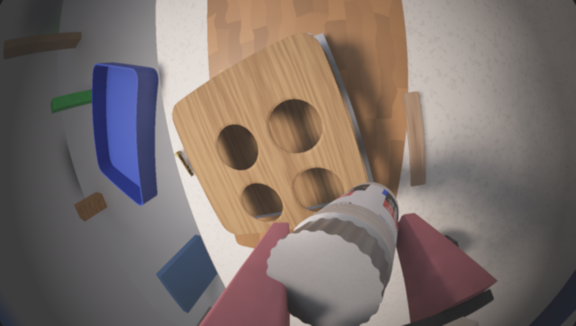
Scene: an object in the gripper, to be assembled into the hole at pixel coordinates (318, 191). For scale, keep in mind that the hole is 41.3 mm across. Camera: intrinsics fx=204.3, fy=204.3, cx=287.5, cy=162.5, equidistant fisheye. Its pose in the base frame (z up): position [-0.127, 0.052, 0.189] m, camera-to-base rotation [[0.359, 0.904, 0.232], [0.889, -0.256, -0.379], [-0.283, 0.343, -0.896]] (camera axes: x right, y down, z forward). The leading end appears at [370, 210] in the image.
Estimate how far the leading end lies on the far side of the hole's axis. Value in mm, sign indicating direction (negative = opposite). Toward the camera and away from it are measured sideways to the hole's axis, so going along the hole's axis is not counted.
-2.4

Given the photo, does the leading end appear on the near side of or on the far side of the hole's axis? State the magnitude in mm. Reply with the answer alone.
Near side, 2.4 mm

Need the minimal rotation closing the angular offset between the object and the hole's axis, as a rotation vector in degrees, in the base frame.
[-9, 20, 0]

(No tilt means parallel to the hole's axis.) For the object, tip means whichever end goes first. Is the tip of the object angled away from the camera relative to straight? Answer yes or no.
yes

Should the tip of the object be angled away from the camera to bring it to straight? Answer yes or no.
no

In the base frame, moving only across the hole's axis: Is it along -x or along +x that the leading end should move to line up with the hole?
-x

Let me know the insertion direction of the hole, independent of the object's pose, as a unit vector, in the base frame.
[0.00, 0.00, -1.00]

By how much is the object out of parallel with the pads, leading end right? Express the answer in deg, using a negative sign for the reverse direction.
29

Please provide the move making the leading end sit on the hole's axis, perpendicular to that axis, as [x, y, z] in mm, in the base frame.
[-11.1, -37.8, 0.0]

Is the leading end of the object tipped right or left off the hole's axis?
Right

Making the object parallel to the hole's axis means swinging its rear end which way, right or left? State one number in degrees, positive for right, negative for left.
15

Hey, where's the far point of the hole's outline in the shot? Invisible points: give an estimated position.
[317, 213]

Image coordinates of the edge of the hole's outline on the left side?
[293, 189]

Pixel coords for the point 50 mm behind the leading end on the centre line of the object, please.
[352, 240]

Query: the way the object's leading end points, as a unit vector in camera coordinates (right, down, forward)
[0.52, -0.05, 0.85]

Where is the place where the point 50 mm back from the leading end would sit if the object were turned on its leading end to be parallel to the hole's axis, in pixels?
[374, 267]

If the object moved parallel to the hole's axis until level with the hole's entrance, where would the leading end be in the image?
[367, 193]
